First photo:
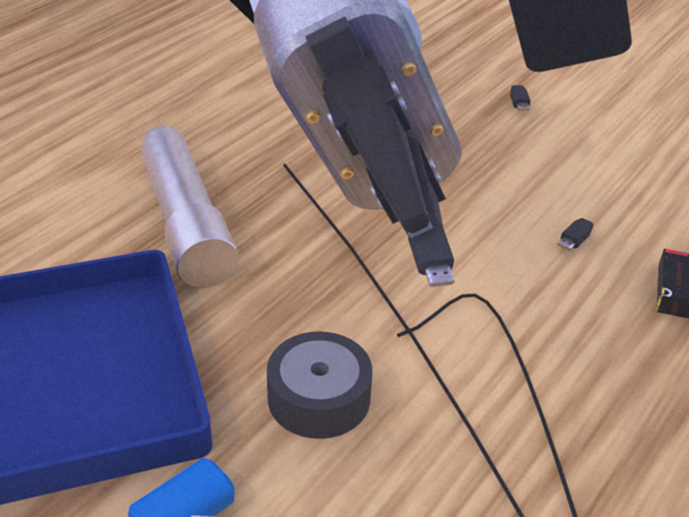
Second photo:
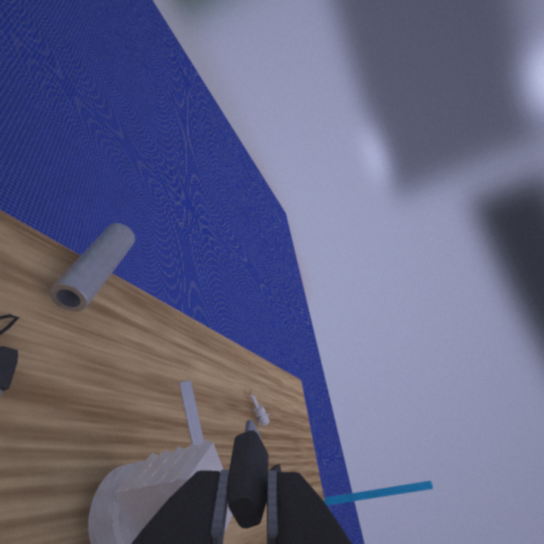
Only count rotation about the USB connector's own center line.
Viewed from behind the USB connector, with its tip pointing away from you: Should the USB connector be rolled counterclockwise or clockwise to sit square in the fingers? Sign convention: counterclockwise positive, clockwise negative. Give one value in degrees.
-26
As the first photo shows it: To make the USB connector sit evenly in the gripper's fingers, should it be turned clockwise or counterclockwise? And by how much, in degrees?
Counterclockwise, 26°
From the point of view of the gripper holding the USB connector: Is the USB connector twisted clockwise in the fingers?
No
